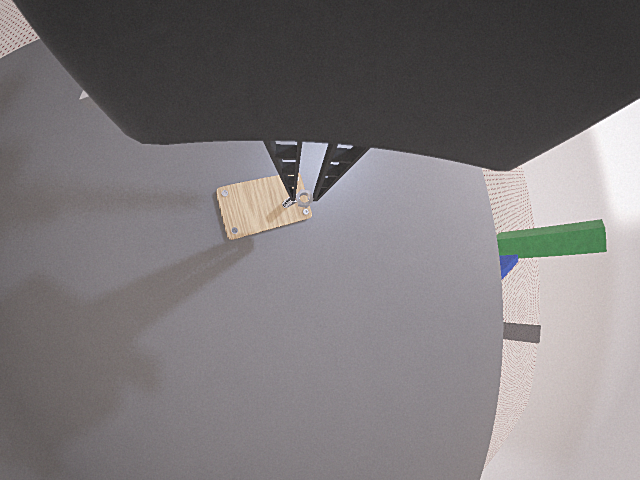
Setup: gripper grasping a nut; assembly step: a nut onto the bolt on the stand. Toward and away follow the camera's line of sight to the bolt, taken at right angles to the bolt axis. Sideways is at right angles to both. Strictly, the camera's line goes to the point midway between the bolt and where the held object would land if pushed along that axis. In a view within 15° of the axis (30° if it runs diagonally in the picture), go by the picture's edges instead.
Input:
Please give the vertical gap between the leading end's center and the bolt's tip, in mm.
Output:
15 mm
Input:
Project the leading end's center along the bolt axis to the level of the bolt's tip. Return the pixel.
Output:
(294, 205)
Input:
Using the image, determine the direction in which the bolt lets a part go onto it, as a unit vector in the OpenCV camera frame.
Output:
[-0.46, 0.09, 0.88]
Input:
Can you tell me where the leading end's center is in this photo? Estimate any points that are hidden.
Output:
(304, 200)
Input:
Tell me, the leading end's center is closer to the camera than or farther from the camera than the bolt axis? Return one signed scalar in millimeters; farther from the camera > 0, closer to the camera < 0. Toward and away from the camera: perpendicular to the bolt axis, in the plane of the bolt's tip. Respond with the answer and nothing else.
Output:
-4
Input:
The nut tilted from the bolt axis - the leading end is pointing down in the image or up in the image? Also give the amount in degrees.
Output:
Hard to tell from this view: probably between 7° up and 25° down. A closer look or another angle would help.
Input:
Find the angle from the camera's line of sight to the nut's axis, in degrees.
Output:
18°
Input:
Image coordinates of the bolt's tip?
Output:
(296, 197)
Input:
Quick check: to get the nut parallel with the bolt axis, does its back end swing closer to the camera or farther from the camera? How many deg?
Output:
Hard to tell from this view: somewhere between 15° closer and 19° farther. A closer look or another angle would help.
